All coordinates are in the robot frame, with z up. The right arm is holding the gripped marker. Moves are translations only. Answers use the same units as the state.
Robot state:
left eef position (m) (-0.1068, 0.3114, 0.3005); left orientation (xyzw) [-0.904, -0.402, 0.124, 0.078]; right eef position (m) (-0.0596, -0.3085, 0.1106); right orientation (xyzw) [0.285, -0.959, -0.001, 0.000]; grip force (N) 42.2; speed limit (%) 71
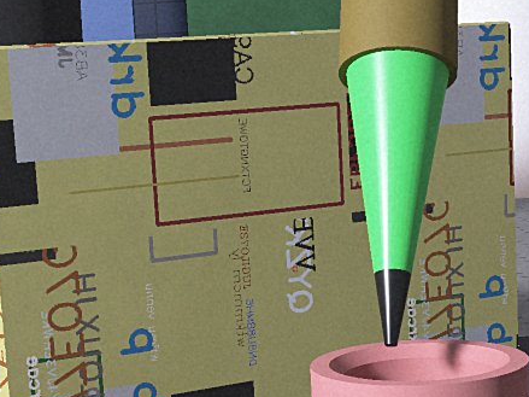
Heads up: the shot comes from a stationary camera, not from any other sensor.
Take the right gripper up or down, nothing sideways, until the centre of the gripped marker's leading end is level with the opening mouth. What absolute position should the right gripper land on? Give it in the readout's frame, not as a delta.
(-0.0596, -0.3085, 0.1082)
